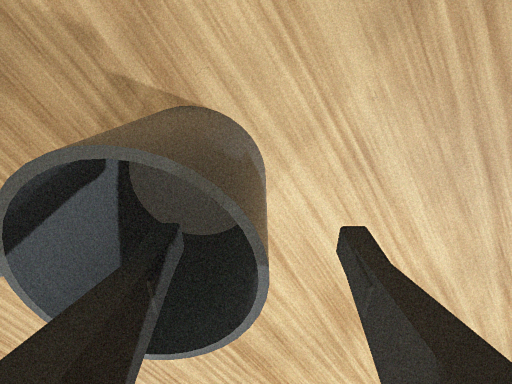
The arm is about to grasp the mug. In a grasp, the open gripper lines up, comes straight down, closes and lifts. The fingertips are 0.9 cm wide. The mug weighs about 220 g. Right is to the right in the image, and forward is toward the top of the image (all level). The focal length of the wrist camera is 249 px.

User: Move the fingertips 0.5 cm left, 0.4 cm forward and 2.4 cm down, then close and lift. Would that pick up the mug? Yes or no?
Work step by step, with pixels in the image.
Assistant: Open fingertips: [186, 196] and [311, 197]
Their height above the table: 4.6 cm
Way in: clear.
The fingers overlap it by 3.6 cm from their tips.
Width at the pads: 0.8 cm
Once gripped, the pads press on it head-on.
Weight: about 220 g
Center of mass: [168, 206], 4.6 cm horizontally from the middle of where it's gripped
The pads can hold that.
Answer: Yes

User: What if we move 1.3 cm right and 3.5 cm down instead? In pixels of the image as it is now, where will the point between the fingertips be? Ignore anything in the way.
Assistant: [288, 193]

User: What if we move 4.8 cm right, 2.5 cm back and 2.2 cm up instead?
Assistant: [418, 352]
